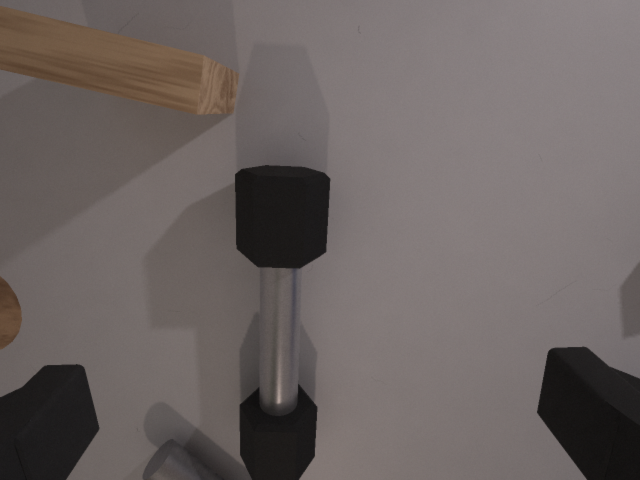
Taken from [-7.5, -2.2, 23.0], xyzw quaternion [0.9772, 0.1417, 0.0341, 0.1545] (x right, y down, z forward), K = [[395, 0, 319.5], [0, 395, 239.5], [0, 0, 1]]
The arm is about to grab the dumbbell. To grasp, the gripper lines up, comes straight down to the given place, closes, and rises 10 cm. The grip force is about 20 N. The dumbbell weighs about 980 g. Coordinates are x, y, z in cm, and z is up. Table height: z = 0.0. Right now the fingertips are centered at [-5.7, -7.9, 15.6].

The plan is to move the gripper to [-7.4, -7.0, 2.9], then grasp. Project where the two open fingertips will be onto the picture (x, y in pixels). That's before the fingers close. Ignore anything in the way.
[191, 207] and [383, 201]

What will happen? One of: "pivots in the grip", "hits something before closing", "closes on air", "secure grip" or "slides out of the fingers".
slides out of the fingers

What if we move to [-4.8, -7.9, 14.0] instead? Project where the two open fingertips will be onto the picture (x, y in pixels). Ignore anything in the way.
[160, 363] and [538, 350]

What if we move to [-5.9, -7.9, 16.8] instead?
[52, 438] and [566, 419]
